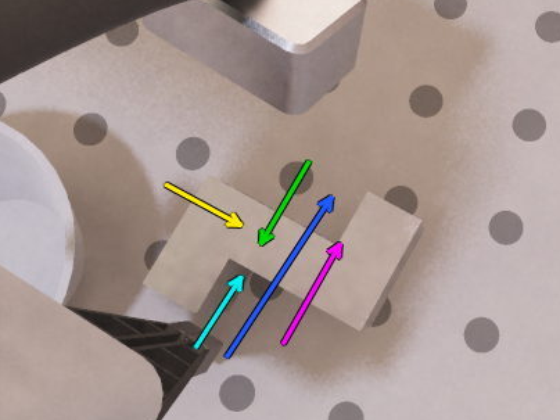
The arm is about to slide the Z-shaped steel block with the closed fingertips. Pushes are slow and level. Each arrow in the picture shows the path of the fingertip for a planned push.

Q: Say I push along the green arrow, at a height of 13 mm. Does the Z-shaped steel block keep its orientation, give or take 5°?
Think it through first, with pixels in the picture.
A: The push goes from [308, 162] to [261, 242].
In the picture, it goes mostly down.
The center of mass is at [294, 254].
The push's line passes left of the center of mass.
Pushing down, left of the center of mass, turns it counterclockwise.
Answer: No
